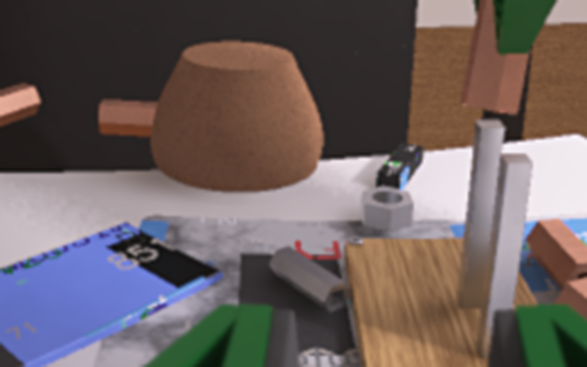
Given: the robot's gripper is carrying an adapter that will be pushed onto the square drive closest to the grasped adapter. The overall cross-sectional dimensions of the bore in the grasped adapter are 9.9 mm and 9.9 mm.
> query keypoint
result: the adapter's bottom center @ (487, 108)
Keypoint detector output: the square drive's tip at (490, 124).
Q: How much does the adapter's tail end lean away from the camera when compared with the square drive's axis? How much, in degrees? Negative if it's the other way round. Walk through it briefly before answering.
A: If it were straight, the adapter would be seen about 73° from end-on
It's seen about 87° from end-on
Its tail end leans 87 - 73 = 14° farther from the camera, so its bottom points closer to the camera
Answer: 14
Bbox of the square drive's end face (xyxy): [475, 120, 505, 128]
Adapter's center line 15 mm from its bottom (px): (495, 70)
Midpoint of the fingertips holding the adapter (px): (500, 33)
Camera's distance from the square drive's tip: 29.4 cm
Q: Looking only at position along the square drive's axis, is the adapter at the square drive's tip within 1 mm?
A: No
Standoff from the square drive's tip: 6.7 mm
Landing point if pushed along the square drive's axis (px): (486, 124)
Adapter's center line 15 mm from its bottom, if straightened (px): (491, 70)
